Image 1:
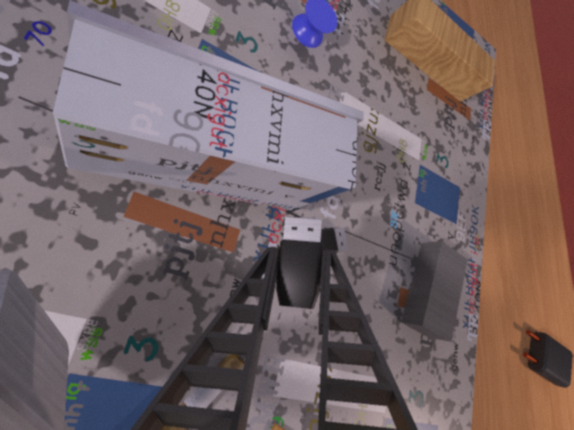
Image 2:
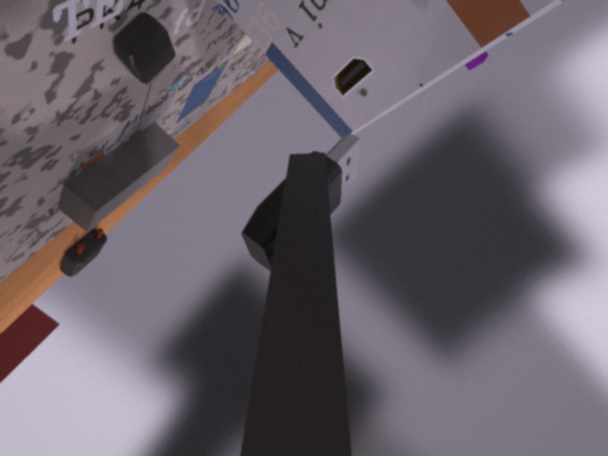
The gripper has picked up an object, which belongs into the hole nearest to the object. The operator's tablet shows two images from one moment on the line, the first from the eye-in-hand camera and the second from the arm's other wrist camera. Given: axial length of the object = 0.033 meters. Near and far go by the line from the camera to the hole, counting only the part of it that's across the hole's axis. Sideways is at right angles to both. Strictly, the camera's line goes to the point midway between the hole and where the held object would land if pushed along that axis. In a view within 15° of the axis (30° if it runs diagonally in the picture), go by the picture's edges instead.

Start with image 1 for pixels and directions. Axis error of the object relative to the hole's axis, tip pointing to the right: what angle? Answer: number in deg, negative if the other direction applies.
1
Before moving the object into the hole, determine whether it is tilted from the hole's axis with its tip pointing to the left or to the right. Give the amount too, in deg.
Right, 1°
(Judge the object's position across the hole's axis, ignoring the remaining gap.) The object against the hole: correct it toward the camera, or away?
away
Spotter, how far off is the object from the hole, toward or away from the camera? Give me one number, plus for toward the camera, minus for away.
+12.1 mm
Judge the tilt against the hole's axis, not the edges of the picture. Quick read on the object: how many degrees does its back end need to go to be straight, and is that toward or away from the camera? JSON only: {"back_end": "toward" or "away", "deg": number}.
{"back_end": "toward", "deg": 2}
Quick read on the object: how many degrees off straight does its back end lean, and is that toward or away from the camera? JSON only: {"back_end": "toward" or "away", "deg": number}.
{"back_end": "away", "deg": 2}
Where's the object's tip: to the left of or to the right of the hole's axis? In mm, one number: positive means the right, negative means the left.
4.7
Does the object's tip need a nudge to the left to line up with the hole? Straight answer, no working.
Yes
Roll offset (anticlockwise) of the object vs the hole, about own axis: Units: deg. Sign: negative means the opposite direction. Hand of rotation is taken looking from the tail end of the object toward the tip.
35
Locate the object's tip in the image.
(303, 218)
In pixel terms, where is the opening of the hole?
(294, 186)
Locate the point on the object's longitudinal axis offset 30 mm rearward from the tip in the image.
(297, 297)
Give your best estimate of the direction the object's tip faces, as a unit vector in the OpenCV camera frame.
[0.09, -0.98, 0.18]
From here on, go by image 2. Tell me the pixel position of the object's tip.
(350, 154)
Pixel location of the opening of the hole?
(350, 76)
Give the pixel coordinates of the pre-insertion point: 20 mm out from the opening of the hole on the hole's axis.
(302, 125)
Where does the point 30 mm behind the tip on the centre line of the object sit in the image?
(267, 242)
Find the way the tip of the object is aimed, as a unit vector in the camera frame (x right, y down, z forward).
[0.63, -0.69, 0.36]
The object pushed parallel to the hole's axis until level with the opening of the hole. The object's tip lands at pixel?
(387, 111)
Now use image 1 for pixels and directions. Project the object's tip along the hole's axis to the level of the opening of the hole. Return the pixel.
(306, 178)
